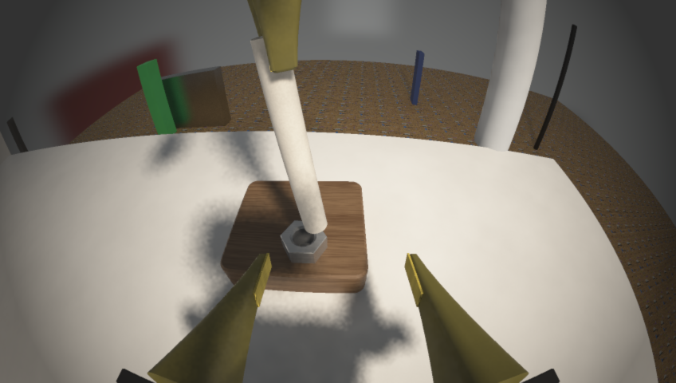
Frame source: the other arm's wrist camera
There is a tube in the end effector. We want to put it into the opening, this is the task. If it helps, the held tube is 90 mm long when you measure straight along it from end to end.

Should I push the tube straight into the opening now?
No. Swing the tube's upper end 7° right and 2° towards the camera, pivoting on its bottom. Shift the tube 7.3 mm left and 3.4 mm away from the camera. Then slide it straight in.

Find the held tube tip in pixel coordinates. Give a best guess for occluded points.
(315, 224)

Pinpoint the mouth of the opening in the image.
(303, 235)

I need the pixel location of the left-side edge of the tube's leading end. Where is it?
(304, 227)

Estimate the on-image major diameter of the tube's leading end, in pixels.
23 px

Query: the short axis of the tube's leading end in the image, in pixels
17 px

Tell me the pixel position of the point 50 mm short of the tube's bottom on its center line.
(292, 137)

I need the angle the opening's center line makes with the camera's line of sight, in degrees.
38°

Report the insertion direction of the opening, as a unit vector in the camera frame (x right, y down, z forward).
[-0.01, 0.74, 0.67]

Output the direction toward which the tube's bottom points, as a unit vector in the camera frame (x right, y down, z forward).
[0.12, 0.75, 0.65]

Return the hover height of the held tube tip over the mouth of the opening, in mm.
12.1 mm

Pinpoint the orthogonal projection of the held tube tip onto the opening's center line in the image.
(300, 221)

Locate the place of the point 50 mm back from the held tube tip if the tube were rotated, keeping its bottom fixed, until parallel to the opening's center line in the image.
(308, 137)

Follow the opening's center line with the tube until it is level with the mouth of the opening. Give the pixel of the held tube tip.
(317, 239)
